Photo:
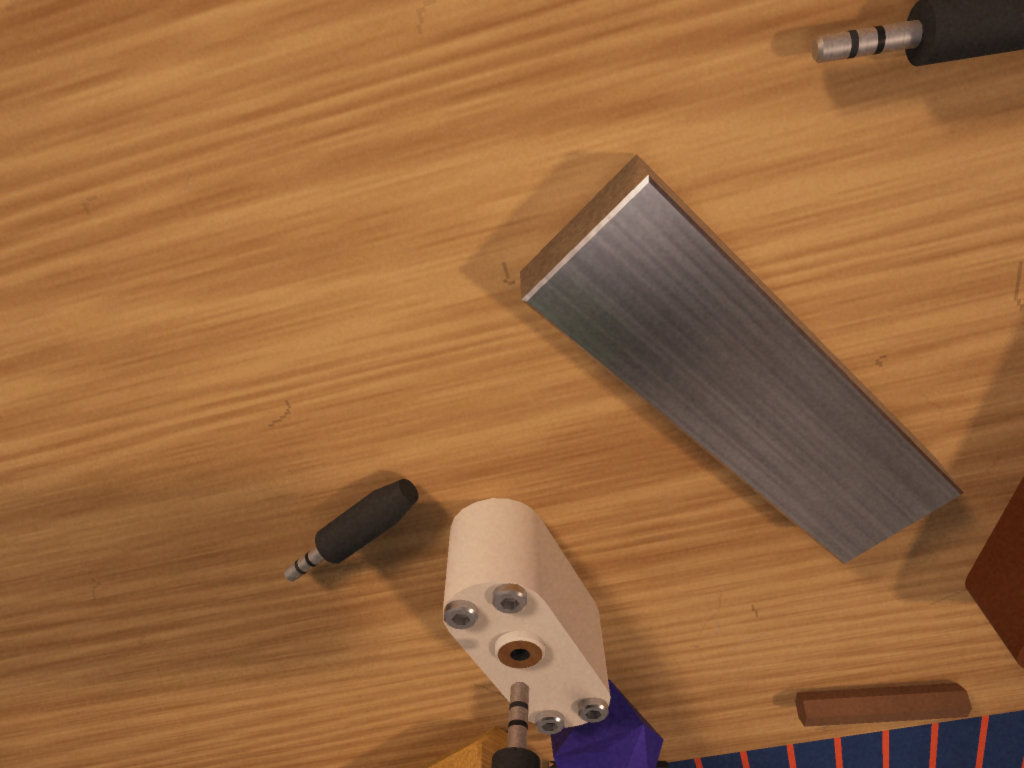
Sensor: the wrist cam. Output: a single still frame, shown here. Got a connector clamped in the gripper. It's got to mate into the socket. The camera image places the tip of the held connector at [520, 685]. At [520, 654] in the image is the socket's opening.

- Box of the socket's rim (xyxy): [510, 648, 530, 660]
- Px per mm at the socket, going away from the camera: 3.1
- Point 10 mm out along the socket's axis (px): [521, 701]
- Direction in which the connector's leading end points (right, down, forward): [0.06, -0.55, 0.83]
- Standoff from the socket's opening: 7.9 mm
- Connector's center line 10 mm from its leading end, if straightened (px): [521, 737]
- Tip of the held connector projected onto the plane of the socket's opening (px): [519, 649]
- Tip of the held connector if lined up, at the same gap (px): [520, 691]
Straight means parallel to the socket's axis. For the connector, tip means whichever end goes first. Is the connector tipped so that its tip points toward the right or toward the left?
Its tip points toward the right.
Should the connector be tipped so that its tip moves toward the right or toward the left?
Its tip should move toward the left.
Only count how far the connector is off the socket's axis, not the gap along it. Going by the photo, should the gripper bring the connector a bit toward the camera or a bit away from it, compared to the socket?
A bit away from the camera, 1.8 mm.
